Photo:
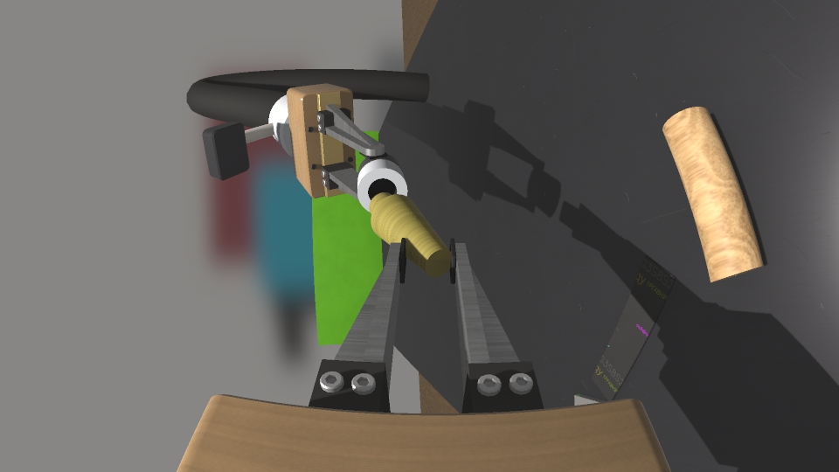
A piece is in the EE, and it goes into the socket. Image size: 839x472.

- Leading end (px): (382, 205)
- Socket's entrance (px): (382, 192)
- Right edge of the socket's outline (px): (396, 190)
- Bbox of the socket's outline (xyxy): [368, 178, 396, 205]
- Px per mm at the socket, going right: 1.7
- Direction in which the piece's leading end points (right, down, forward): [-0.44, -0.43, 0.79]
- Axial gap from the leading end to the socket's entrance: 12.5 mm
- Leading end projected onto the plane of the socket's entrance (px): (381, 197)
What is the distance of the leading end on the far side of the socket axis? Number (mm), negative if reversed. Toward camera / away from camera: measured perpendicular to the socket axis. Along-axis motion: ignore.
3.0
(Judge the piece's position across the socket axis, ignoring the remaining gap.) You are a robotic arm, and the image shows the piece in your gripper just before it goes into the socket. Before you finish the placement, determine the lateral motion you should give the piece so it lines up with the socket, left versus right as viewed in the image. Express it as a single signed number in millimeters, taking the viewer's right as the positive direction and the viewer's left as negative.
+1.3 mm
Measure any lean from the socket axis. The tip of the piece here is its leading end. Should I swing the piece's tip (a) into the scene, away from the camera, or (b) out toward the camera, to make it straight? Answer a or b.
a
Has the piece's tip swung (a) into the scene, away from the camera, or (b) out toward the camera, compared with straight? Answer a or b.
b
